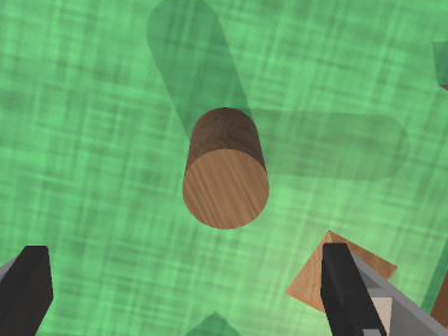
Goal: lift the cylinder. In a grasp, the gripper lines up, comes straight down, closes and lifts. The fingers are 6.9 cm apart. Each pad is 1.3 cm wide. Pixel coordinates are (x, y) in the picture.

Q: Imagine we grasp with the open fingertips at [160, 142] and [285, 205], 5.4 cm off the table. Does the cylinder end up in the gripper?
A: Yes.
